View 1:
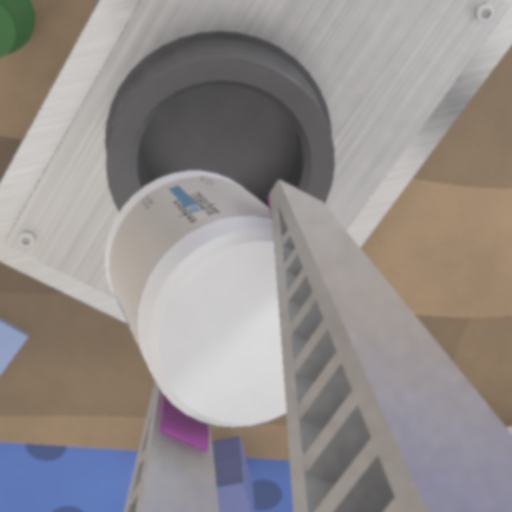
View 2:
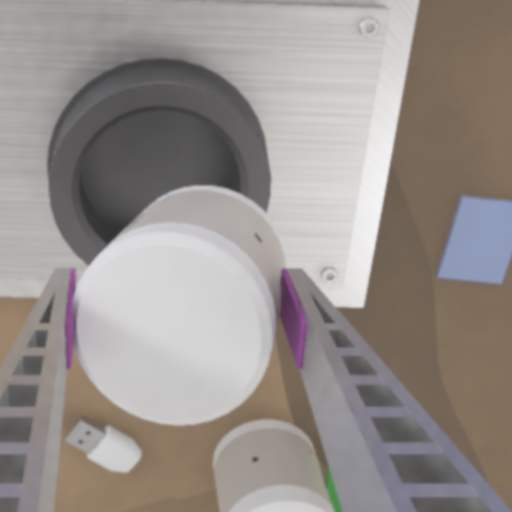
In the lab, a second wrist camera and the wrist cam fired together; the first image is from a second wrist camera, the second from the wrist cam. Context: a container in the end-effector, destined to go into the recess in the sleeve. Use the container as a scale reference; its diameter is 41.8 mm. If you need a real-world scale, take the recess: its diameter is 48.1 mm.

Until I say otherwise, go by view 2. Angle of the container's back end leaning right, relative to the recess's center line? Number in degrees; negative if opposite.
-13
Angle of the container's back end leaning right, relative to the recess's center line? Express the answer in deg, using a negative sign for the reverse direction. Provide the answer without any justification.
-13
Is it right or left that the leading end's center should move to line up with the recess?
left
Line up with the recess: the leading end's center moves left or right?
left
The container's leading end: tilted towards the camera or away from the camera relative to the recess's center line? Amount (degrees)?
away, 12°
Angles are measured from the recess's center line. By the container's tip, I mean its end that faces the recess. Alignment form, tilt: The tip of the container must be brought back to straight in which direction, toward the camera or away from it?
The tip must be brought back 12° toward the camera.
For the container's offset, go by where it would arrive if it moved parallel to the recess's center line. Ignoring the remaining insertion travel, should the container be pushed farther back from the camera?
No.
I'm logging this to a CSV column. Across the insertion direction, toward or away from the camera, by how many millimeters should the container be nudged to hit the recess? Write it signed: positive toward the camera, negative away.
6.9
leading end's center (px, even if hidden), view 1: (186, 250)
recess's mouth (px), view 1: (220, 167)
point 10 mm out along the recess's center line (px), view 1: (221, 182)
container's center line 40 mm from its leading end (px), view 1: (237, 313)
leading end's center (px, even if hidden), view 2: (206, 263)
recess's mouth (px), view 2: (159, 191)
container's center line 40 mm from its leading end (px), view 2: (175, 317)
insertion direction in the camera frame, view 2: [0.00, -0.43, 0.90]
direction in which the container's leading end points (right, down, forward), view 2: [0.26, -0.26, 0.93]
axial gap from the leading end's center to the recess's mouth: 37.0 mm
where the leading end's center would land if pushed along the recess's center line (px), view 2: (194, 207)
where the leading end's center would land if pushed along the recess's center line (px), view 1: (187, 189)
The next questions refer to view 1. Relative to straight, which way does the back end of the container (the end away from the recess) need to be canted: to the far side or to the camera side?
Far side
